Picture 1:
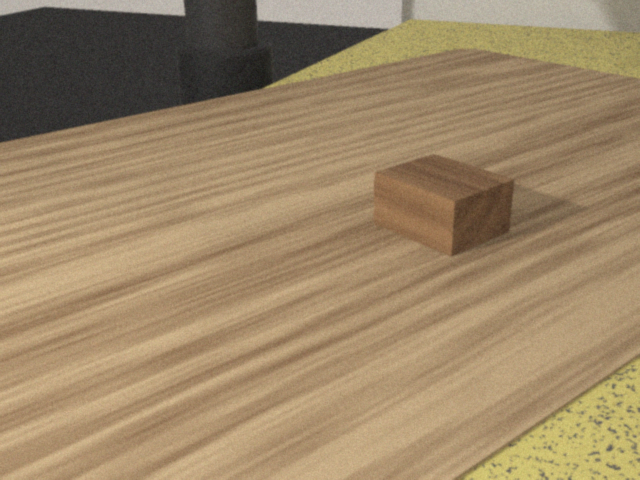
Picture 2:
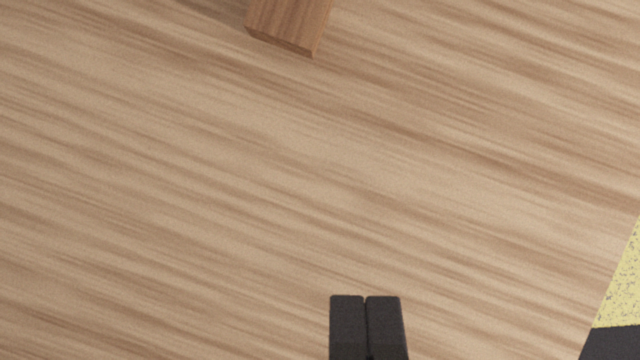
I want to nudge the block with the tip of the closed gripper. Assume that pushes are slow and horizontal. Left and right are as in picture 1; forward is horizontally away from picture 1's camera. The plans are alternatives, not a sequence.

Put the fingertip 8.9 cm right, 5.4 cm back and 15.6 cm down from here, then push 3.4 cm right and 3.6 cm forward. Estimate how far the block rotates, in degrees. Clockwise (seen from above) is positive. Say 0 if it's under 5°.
49

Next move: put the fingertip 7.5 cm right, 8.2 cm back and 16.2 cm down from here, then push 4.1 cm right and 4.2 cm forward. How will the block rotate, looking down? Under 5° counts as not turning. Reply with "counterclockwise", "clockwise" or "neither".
clockwise

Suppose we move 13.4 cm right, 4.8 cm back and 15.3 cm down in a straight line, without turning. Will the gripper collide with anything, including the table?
Yes.
